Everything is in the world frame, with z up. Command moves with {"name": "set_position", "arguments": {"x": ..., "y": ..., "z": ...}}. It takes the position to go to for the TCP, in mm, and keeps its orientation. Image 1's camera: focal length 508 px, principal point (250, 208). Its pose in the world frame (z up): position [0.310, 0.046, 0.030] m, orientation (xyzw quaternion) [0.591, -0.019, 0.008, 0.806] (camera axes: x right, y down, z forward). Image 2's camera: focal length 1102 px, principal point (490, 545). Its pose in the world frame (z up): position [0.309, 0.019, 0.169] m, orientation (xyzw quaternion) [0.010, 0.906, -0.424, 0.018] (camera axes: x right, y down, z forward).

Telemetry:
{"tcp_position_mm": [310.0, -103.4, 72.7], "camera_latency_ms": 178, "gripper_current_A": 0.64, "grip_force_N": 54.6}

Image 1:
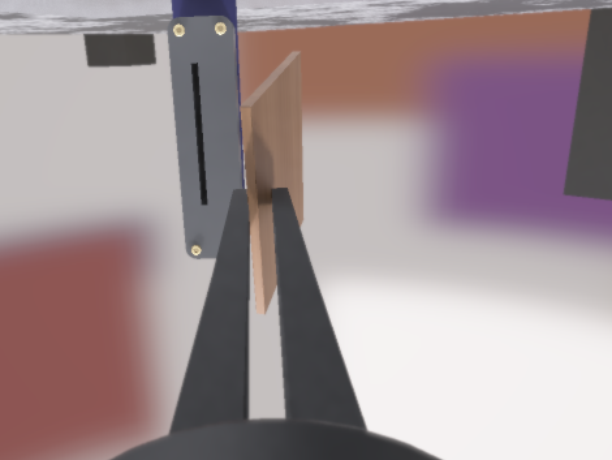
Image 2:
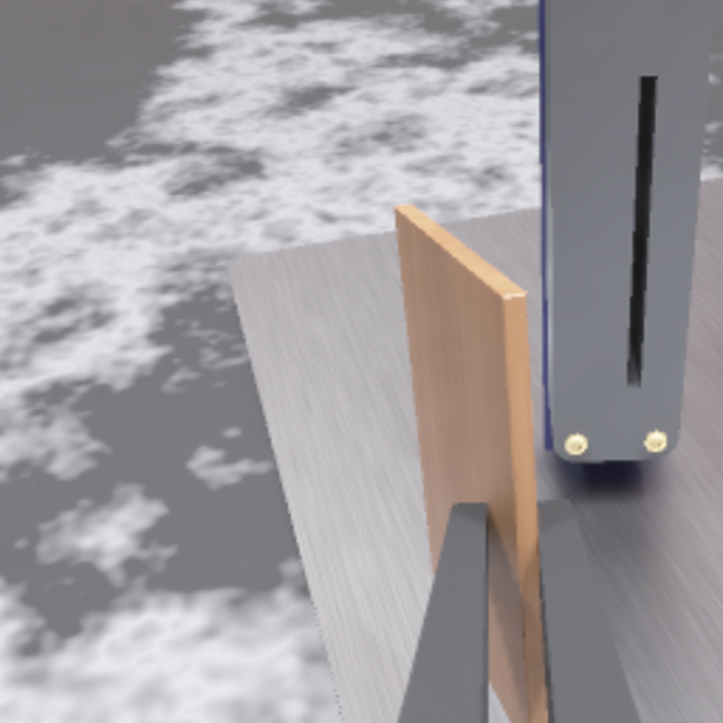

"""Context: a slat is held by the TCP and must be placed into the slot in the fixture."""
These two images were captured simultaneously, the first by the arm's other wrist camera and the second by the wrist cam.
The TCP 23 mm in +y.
{"name": "set_position", "arguments": {"x": 310.0, "y": -80.4, "z": 72.7}}

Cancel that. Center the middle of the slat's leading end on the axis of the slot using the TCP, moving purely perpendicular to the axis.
{"name": "set_position", "arguments": {"x": 266.5, "y": -103.4, "z": 77.3}}
